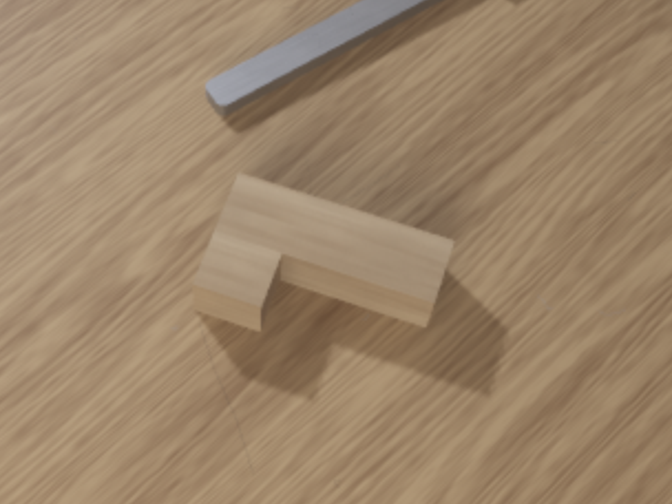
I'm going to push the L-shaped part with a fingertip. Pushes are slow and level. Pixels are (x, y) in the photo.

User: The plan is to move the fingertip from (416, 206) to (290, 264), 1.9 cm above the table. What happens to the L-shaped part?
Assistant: It slides, and turns clockwise by about 25° (seen from above).
